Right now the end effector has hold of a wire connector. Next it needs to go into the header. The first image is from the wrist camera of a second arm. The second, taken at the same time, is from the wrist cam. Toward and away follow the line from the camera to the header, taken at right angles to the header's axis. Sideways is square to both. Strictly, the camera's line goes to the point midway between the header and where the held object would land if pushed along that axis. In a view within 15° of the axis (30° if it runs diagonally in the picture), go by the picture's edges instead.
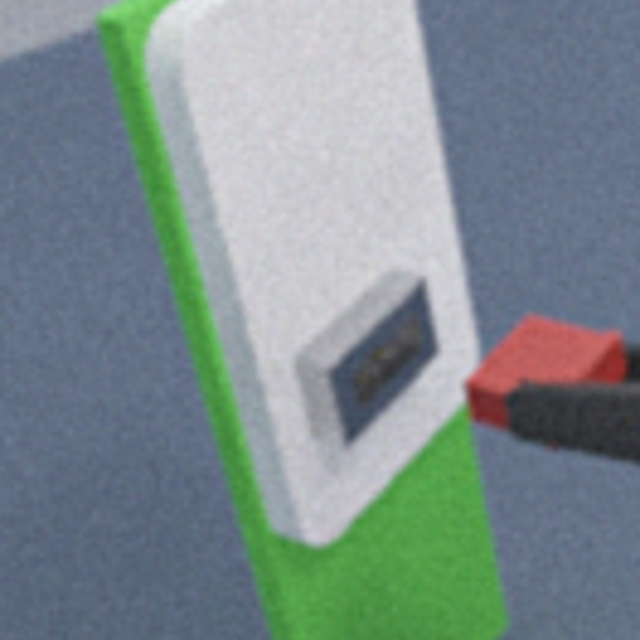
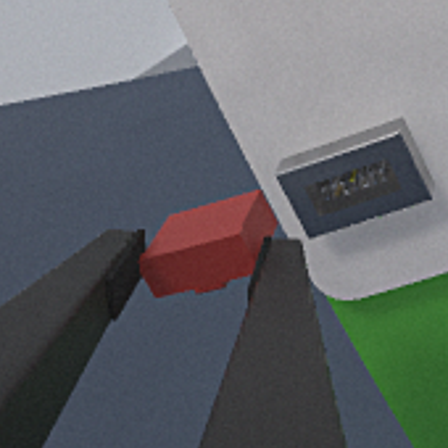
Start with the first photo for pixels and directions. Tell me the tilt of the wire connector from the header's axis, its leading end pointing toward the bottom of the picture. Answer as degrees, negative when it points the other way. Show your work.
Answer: Leading end at (498, 366)
10 mm back along its center line: (559, 383)
If it were straight, that would be at (560, 381)
The difference has a component of 1.8 px toward the bottom of the picture
At about 7.36 px/mm, that's 1.8 / 7.36 = 0.2 mm
Its rear end leans asin(0.2 / 10) = 1° that way, so its leading end points toward the top of the picture
=> -1

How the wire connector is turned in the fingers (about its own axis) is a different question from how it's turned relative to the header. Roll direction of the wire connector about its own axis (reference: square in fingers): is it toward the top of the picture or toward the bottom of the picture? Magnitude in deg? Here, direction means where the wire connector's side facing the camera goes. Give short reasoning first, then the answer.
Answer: Across its leading end, its midline runs from (495, 347) to (501, 385)
Square in the fingers, that would run from (500, 344) to (496, 388)
So it's rolled about 23° toward the bottom of the picture
=> Down, 23°

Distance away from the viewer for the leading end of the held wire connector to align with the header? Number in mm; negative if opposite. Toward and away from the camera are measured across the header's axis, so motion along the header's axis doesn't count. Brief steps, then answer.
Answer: The first photo: leading end at (498, 366), header at (388, 360)
The second photo: leading end at (223, 218), header at (352, 188)
Let g be the gap along the axis, d the offset away from the first photo's camera, and s the offset downward in the first photo
s ≈ -3.0 mm
In the first photo it looks 14.9 mm out along the axis: 0.83 g + 0.55 d = 14.9
In the second photo it looks -18.0 mm across the axis (right is positive): 1.0 d - 0.03 s = -18.0
Solving: g = 29.9 mm, d = -18.1 mm
=> 18.1

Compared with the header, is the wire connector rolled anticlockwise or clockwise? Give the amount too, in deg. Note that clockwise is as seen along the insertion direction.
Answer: Clockwise, 1°
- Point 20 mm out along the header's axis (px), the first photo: (496, 387)
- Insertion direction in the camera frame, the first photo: [-0.88, -0.16, 0.45]
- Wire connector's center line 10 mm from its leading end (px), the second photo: (205, 250)
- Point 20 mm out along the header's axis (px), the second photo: (335, 241)
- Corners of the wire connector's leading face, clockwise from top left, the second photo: (170, 214), (260, 188), (278, 222), (188, 246)
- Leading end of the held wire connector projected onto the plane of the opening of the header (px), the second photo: (266, 142)
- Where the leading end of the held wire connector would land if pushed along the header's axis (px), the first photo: (326, 324)
